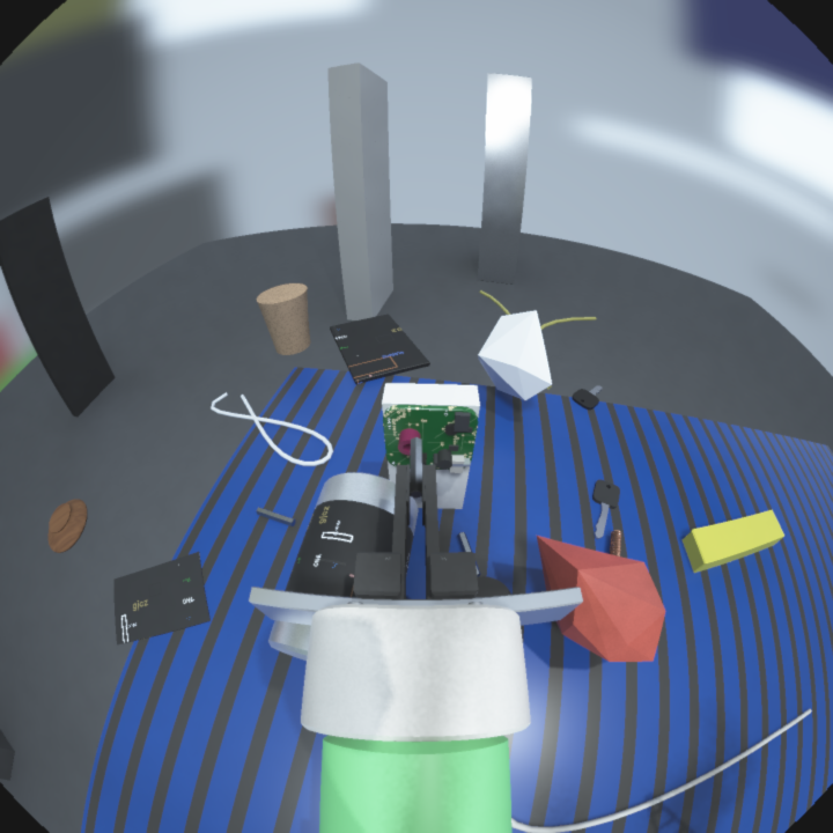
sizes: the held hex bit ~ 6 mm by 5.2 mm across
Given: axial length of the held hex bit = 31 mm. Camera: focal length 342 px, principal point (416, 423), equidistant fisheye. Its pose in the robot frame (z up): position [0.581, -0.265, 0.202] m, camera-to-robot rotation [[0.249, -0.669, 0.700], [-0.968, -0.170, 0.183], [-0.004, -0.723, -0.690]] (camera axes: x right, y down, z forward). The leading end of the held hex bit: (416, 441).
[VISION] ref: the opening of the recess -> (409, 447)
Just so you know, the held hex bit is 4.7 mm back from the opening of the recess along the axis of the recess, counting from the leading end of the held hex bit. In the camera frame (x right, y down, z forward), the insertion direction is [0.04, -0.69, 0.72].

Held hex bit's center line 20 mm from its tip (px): (416, 473)
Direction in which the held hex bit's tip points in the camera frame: [0.00, -0.68, 0.74]
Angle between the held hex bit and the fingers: 0 degrees
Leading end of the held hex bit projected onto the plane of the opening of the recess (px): (416, 434)
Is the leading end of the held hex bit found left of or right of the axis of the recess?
Right
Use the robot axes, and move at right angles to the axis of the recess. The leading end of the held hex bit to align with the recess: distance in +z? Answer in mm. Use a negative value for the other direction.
-10.1
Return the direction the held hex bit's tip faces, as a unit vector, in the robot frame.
[0.97, 0.25, -0.02]
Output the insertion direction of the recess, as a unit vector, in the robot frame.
[0.98, 0.21, 0.00]
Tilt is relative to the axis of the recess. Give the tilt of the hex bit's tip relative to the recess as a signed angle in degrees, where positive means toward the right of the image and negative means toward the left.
-2°
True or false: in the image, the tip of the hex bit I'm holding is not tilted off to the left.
False
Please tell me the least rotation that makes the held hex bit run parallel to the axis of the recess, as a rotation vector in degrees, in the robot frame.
[0, -1, -2]
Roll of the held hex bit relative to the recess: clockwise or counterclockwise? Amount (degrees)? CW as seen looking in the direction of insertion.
Hard to tell from this view: somewhere between 14 degrees clockwise and 21 degrees counterclockwise. I'd look again from closer, or from another side.
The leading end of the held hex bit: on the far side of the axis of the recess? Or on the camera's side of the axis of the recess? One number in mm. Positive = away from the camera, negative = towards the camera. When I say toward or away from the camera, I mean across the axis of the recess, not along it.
-10.3
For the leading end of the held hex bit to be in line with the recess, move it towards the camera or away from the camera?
Away
